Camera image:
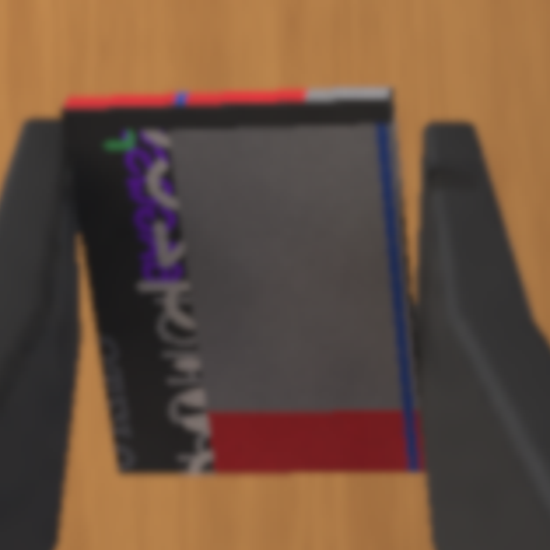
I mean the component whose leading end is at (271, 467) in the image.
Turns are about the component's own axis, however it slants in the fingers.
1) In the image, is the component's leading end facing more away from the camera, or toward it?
Away
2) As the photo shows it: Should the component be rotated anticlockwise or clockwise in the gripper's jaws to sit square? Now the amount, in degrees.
Anticlockwise, 9°
